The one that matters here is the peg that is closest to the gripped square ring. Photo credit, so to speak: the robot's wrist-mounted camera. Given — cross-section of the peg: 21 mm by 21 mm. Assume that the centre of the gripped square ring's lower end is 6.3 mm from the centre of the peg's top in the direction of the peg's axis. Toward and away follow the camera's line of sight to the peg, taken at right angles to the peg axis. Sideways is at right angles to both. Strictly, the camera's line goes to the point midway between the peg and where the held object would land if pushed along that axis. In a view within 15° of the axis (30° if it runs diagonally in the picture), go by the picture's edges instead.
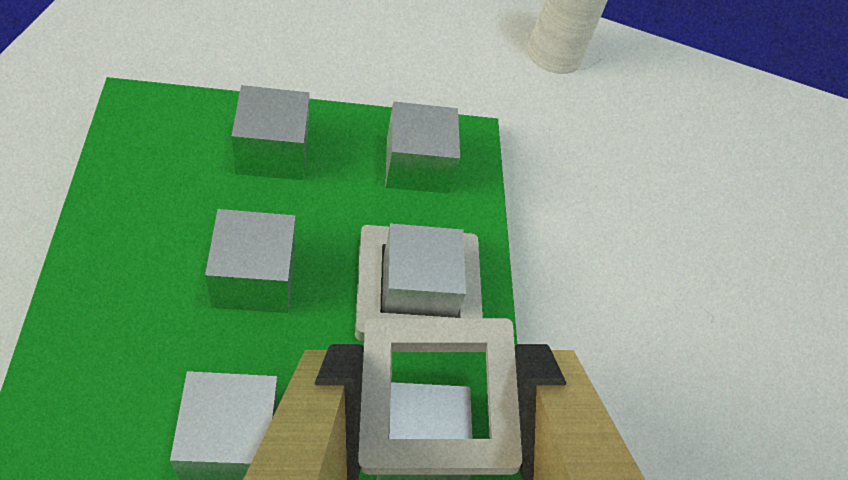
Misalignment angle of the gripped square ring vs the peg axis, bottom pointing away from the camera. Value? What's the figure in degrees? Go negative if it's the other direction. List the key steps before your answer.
Bottom at [439, 397]
10 mm back along its center line: [439, 382]
If it were straight, that would be at [446, 381]
The difference has a component of 3.9 px nearer to the camera
At about 4.1 px/mm, that's 3.9 / 4.1 = 1.0 mm
Its tail end leans asin(1.0 / 10) = 6° that way, so its bottom points further from the camera
=> 6
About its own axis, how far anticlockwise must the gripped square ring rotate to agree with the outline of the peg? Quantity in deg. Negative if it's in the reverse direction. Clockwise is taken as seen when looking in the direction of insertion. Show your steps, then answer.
Across its bottom, its midline runs from [363, 397] to [514, 397]
Matched to the peg, that would run from [363, 397] to [514, 396]
So it's rolled about 0°
=> 0
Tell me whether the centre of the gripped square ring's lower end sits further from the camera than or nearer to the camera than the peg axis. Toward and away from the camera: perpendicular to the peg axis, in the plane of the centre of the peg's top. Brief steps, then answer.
Bottom at [439, 397], peg at [429, 426]
Gap along the axis ≈ 6.3 mm
Pushed straight on, it lands at [434, 406]
Its miss has a component of 19.8 px further from the camera
Scale that way ≈ 3.93 px/mm
Offset = 19.8 / 3.93 = 5.0 mm
=> Further
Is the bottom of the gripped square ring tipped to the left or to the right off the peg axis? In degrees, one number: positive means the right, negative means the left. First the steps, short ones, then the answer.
Bottom at [439, 397]
10 mm back along its center line: [439, 382]
If it were straight, that would be at [446, 381]
The difference has a component of 6.0 px to the left
At about 4.47 px/mm, that's 6.0 / 4.47 = 1.3 mm
Its tail end leans asin(1.3 / 10) = 7° that way, so its bottom points to the right
=> 7
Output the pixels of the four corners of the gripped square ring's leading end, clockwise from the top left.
[367, 328], [510, 328], [520, 474], [360, 474]
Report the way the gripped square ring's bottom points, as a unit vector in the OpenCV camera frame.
[0.01, 0.53, 0.85]
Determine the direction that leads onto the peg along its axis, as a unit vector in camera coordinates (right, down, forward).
[-0.15, 0.55, 0.82]
